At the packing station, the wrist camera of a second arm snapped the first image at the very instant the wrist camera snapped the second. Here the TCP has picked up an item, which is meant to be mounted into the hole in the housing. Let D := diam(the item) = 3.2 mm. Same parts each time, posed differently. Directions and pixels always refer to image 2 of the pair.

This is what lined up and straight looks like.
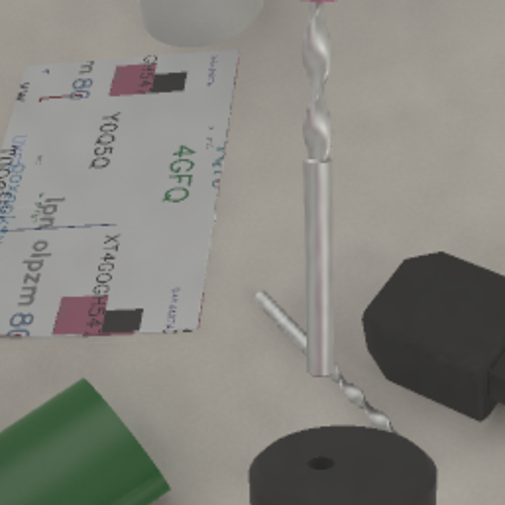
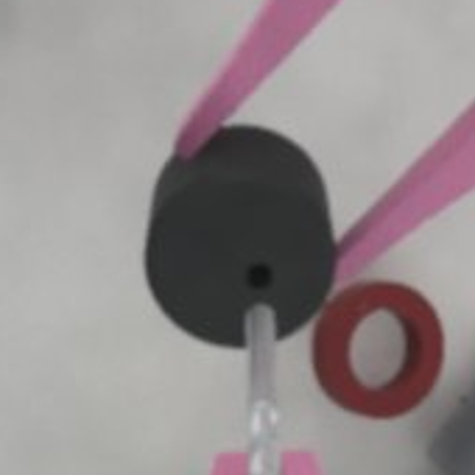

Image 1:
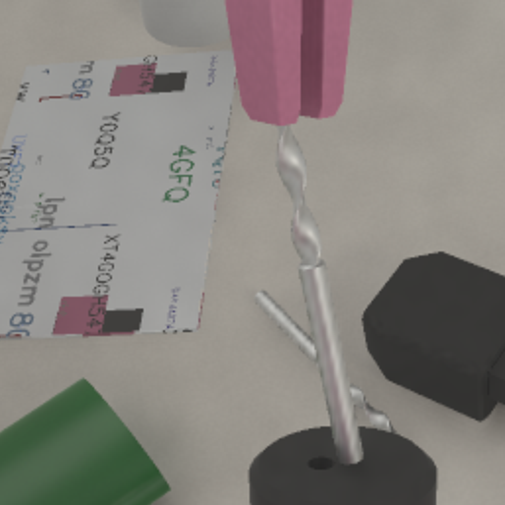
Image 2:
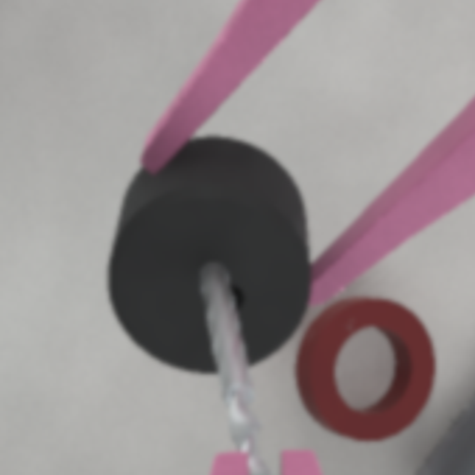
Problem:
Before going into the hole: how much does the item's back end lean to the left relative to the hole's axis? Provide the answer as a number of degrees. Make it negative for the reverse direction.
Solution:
-8
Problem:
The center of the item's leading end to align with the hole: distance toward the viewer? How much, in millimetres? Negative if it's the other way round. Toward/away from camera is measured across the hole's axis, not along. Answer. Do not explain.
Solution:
-3.4
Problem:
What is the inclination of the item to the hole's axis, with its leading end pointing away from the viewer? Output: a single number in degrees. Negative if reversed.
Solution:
-7
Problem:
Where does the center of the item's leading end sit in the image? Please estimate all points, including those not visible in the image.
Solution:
[212, 273]

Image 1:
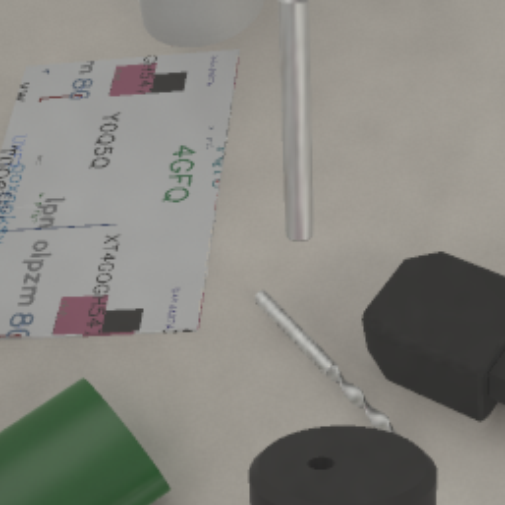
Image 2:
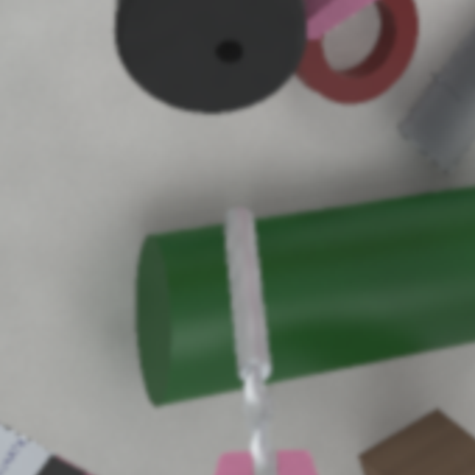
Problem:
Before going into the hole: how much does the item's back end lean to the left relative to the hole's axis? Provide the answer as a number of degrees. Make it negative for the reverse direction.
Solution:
-3
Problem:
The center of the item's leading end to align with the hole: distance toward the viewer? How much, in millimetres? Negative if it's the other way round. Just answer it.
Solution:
+2.5
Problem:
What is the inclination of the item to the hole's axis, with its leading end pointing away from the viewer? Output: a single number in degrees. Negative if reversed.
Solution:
+3
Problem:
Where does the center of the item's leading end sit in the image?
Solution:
[238, 217]

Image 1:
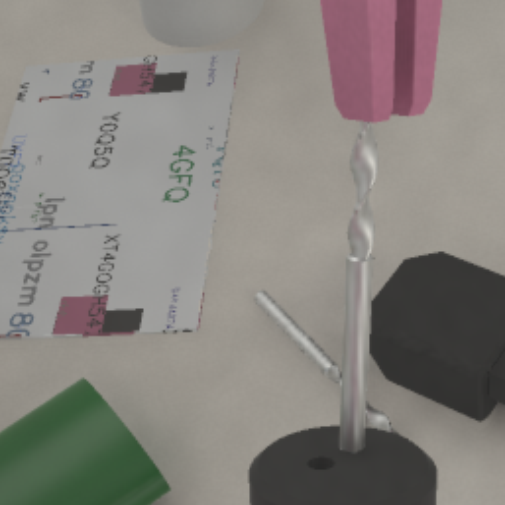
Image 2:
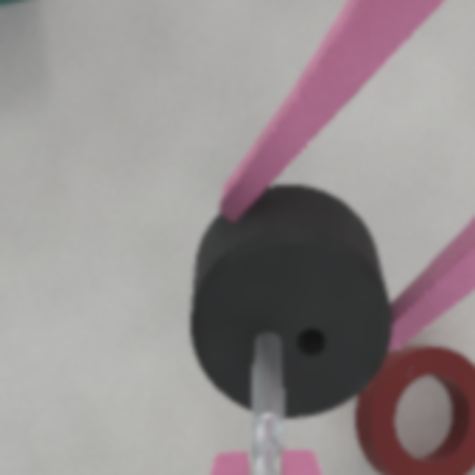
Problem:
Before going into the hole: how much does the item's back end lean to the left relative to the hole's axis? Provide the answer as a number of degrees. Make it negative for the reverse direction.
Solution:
+1
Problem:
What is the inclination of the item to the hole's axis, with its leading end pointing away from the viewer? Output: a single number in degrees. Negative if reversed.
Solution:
+2
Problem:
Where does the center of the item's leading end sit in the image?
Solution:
[267, 344]
